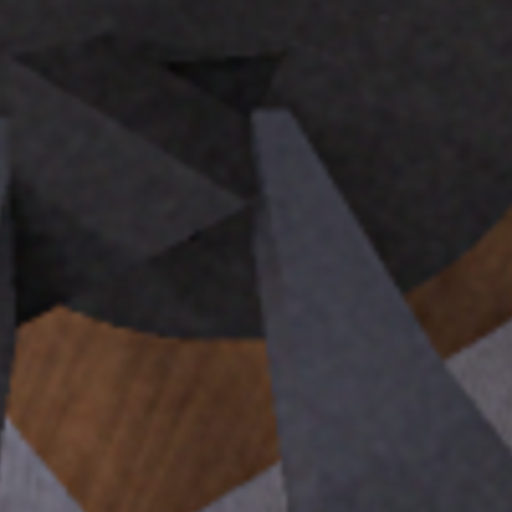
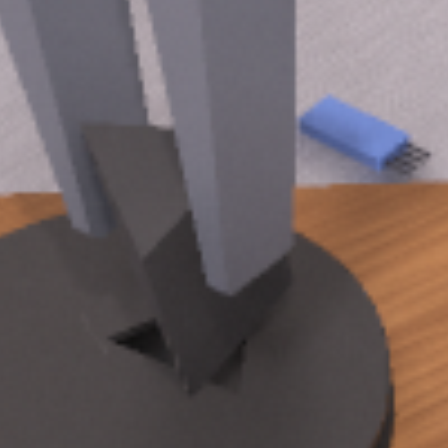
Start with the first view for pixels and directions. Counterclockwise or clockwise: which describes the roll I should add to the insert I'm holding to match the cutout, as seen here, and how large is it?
Counterclockwise, 35.0°.
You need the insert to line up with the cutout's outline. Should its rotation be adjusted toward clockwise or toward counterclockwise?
It should be adjusted toward counterclockwise.
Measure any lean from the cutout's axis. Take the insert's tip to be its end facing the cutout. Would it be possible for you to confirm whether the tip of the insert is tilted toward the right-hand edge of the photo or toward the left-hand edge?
It is tilted toward the right-hand edge.
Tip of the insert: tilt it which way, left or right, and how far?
9.9° to the left
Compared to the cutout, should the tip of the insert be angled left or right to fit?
Left.
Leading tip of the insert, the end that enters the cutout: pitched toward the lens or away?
Away
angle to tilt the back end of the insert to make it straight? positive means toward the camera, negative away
-8.5°
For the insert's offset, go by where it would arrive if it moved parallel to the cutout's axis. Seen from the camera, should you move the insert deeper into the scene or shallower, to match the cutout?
Shallower
